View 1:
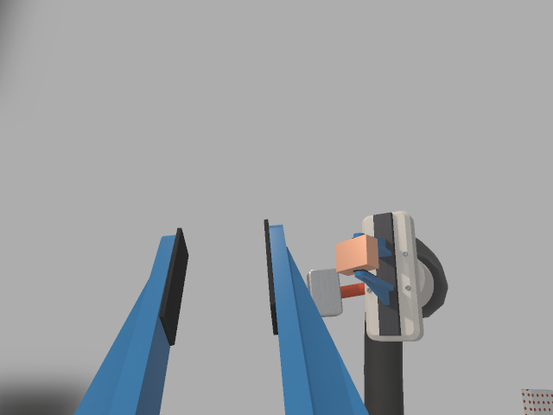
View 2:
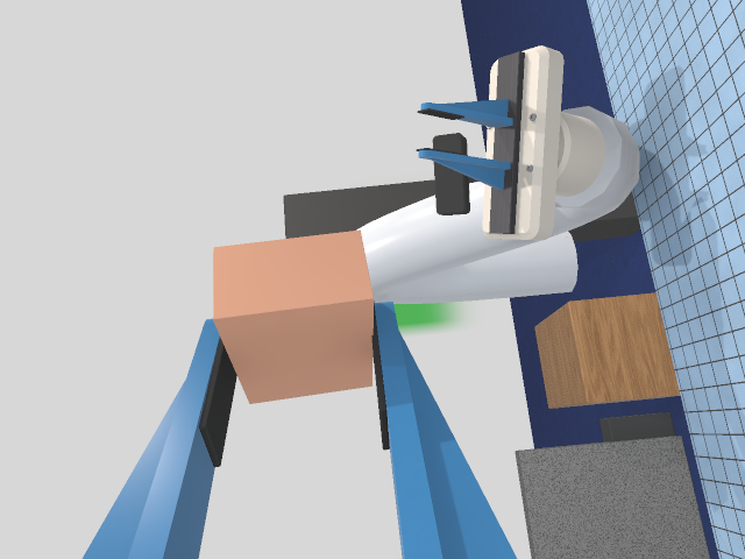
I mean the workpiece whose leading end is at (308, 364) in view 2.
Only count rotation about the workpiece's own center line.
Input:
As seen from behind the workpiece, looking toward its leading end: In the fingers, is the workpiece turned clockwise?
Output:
no
